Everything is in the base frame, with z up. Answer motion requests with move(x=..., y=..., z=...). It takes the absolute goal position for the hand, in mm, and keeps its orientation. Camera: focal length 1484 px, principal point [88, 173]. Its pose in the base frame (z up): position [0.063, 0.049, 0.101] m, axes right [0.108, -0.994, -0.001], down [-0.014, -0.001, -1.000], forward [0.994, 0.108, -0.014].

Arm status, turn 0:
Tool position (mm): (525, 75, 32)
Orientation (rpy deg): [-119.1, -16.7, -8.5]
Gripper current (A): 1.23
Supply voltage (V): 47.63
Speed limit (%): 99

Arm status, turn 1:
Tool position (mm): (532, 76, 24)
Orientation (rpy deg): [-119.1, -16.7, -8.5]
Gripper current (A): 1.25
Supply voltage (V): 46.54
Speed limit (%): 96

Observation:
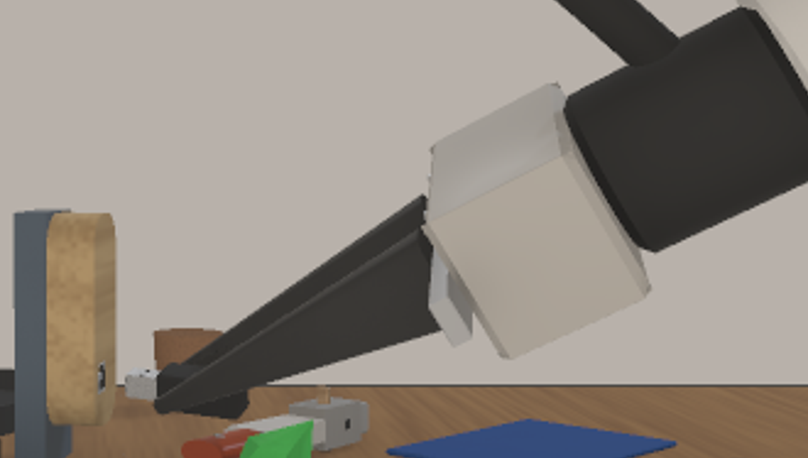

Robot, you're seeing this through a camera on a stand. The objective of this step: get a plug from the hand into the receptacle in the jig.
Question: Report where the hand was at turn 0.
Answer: (525, 75, 32)
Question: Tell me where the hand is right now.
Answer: (532, 76, 24)
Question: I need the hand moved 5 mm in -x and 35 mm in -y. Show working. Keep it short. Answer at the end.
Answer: Now at (532, 76, 24)
Move by (-5, -35, 0)
x: 532 - 5 = 527
y: 76 - 35 = 41
z: 24 + 0 = 24
=> move(x=527, y=41, z=24)
